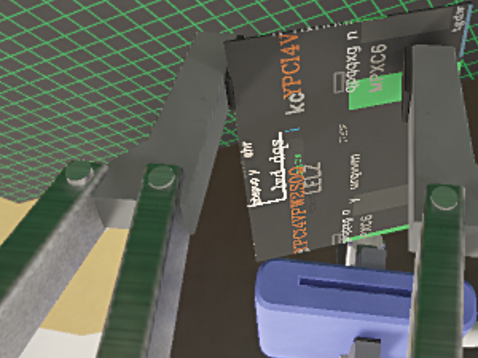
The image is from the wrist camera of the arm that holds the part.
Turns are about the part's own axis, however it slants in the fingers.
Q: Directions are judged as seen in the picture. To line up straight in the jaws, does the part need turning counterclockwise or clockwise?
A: clockwise
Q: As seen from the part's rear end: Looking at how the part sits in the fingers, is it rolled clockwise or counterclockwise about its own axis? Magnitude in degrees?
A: counterclockwise, 19 degrees
